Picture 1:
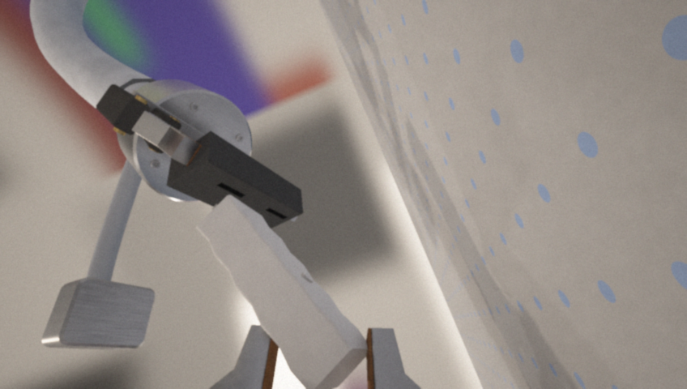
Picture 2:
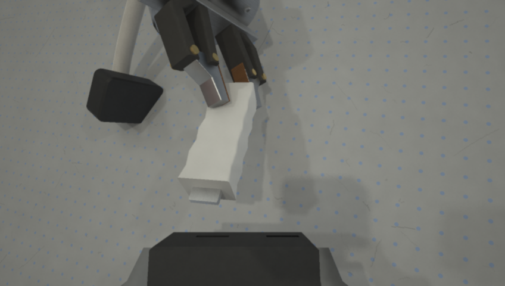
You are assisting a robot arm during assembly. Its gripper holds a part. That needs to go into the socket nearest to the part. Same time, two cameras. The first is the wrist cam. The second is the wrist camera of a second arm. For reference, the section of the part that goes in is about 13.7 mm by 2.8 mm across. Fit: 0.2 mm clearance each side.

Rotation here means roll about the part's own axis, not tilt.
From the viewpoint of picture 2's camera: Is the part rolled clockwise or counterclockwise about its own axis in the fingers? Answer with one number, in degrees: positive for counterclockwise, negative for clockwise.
-26.0

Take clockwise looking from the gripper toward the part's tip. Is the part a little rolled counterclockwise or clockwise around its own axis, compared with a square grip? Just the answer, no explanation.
Counterclockwise

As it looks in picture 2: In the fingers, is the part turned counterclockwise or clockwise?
Clockwise
